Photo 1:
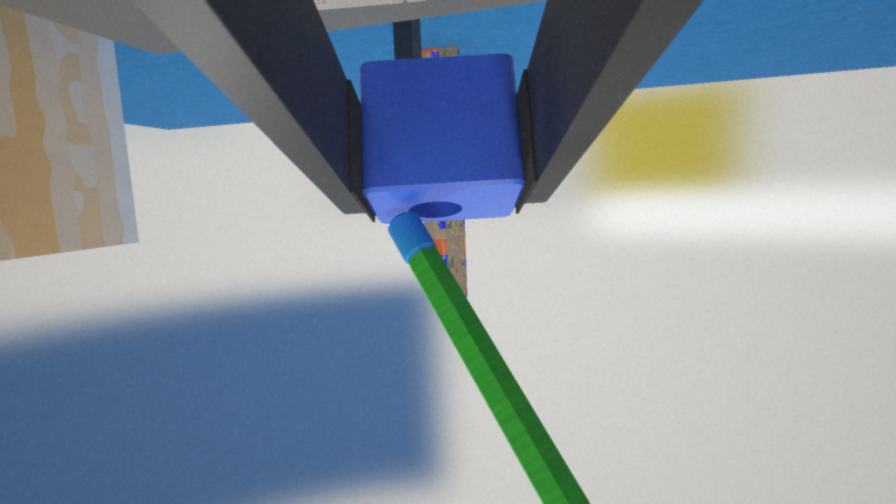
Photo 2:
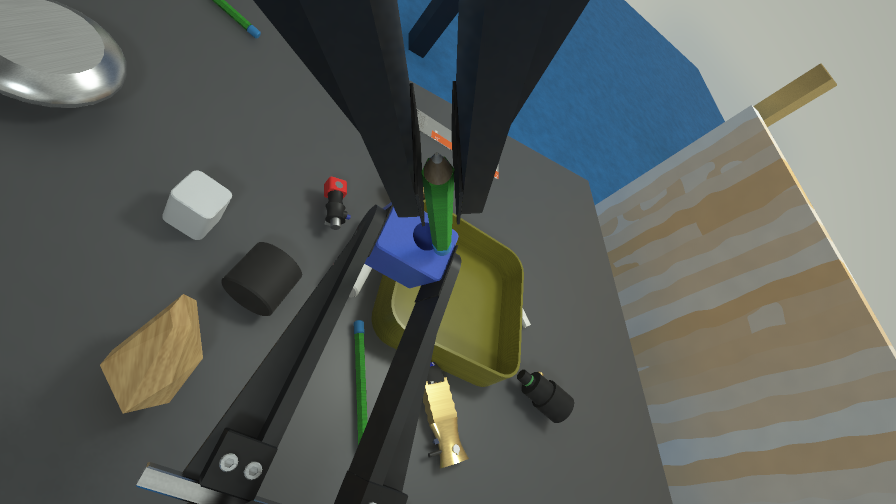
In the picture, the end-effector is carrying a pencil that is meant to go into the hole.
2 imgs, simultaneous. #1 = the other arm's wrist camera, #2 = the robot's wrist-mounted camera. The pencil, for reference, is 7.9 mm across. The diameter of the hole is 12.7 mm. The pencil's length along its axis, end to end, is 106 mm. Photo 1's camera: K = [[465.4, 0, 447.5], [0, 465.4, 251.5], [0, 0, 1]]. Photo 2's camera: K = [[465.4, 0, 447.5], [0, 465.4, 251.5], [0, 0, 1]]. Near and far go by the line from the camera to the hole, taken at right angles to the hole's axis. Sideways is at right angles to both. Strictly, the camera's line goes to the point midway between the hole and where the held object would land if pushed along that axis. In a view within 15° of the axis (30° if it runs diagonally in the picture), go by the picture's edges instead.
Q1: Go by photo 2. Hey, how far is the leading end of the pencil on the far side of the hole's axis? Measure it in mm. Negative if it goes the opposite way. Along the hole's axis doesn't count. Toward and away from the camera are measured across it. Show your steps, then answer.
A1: Photo 2: leading end at [442, 247], hole at [426, 236]
Photo 1: leading end at [401, 220], hole at [435, 210]
Let g be the gap along the axis, d the offset away from photo 2's camera, and s the offset downward in photo 2
s ≈ 7.1 mm
In photo 2 it looks 4.3 mm out along the axis: 0.49 g + 0.87 d - 0.03 s = 4.3
In photo 1 it looks 1.9 mm out along the axis: 0.95 g + 0.24 d - 0.19 s = 1.9
Solving: g = 2.5 mm, d = 3.8 mm
So: +3.8
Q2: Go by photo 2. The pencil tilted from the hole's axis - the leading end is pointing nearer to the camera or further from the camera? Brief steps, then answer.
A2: Leading end at [442, 247]
50 mm back along its center line: [440, 219]
If it were straight, that would be at [511, 220]
The difference has a component of 53.7 px nearer to the camera
At about 2.42 px/mm, that's 53.7 / 2.42 = 22.2 mm
Its back end leans asin(22.2 / 50) = 26° that way, so its leading end points further from the camera
So: Further
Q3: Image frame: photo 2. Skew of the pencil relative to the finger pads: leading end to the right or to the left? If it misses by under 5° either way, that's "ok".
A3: ok
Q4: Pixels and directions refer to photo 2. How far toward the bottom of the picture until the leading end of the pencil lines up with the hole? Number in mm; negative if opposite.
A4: -7.1
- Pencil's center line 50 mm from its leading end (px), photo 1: [519, 423]
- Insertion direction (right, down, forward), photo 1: [-0.06, -0.98, 0.21]
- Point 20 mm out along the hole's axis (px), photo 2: [448, 226]
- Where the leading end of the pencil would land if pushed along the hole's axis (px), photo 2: [439, 248]
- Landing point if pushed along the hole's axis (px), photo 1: [401, 210]
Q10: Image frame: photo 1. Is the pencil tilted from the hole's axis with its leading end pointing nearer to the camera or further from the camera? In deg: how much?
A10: Further, 16°
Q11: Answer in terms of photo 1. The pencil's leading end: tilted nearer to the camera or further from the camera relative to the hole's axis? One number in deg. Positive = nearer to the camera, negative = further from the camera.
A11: -16
